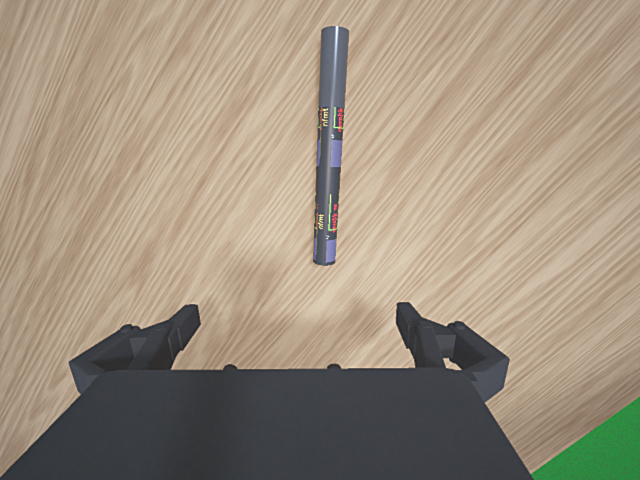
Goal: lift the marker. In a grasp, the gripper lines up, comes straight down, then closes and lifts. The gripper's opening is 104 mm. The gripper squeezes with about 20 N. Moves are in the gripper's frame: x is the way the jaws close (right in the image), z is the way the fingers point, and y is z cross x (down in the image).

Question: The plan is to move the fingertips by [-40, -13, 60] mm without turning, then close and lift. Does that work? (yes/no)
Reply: no

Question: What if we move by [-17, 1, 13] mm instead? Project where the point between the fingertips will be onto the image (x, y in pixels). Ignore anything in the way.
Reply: [269, 303]

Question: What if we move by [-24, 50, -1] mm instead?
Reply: [259, 389]

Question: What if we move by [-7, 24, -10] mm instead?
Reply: [283, 365]

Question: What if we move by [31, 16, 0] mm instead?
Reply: [354, 338]
